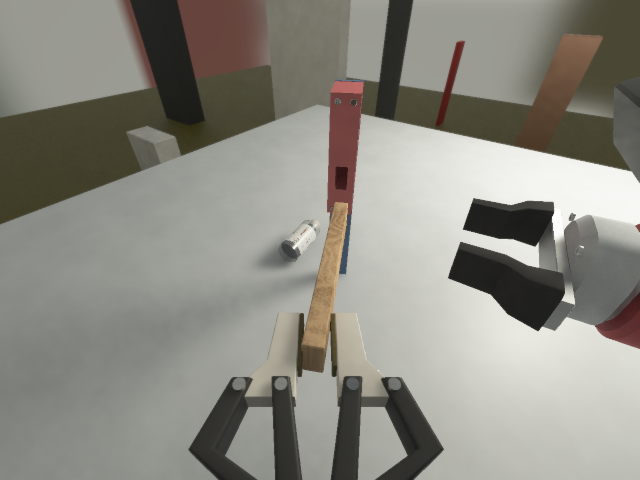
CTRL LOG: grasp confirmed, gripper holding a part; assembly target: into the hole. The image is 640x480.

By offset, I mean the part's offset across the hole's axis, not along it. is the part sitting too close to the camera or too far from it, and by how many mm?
too close to the camera, 2 mm
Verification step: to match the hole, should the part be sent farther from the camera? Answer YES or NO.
YES
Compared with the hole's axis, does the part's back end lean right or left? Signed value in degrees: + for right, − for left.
-1
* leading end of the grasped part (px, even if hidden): [340, 214]
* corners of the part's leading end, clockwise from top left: [335, 202], [347, 203], [345, 226], [333, 225]
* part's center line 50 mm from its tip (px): [330, 265]
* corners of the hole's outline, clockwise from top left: [335, 166], [348, 167], [346, 190], [334, 189]
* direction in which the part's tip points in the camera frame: [0.16, -0.63, 0.76]
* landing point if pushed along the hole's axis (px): [345, 177]
